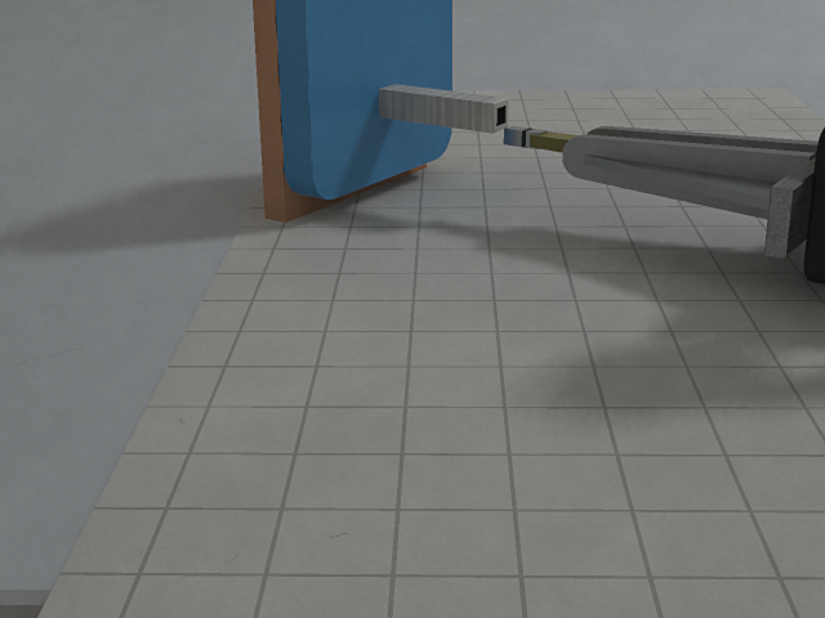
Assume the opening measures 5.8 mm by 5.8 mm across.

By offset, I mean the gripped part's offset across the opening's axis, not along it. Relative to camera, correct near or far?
Near
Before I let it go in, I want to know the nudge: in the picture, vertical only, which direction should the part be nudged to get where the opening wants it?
Up
